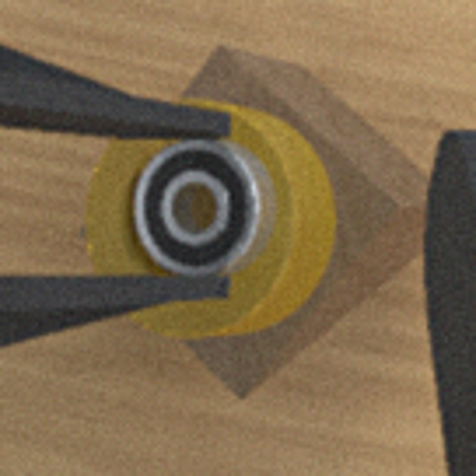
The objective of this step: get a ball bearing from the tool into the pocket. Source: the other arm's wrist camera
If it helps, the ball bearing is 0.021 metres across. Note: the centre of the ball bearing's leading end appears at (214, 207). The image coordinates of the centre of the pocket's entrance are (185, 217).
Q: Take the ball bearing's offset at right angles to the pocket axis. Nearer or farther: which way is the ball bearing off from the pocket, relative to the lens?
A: Nearer
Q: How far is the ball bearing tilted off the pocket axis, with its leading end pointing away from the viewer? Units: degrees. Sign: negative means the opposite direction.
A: 0
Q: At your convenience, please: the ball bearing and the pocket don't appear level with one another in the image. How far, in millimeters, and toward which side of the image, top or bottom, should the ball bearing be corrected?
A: Toward the bottom, 2 mm
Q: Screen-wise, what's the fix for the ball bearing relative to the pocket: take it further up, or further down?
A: Take it further down on the screen.
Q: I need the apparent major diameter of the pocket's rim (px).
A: 140 px
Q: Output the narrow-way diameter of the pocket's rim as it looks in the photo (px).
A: 123 px
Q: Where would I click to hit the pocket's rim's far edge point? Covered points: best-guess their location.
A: (125, 213)
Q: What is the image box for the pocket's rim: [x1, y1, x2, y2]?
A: [125, 148, 248, 287]
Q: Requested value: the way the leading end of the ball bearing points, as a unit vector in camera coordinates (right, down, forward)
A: [0.50, 0.02, 0.86]
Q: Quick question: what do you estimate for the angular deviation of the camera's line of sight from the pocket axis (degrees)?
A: 28°
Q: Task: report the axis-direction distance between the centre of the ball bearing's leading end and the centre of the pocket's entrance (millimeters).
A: 1 mm
